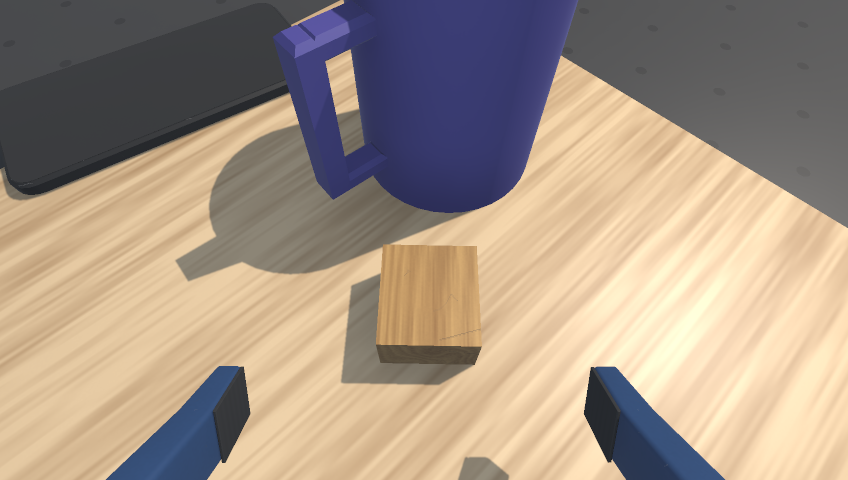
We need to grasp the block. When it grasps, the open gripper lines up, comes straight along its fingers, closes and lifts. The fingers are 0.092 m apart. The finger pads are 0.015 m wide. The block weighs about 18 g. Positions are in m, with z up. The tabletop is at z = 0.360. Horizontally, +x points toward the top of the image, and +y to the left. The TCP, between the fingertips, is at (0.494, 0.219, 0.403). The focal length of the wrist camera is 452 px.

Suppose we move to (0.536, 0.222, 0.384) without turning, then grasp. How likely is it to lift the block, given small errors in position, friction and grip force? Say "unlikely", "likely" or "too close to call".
too close to call
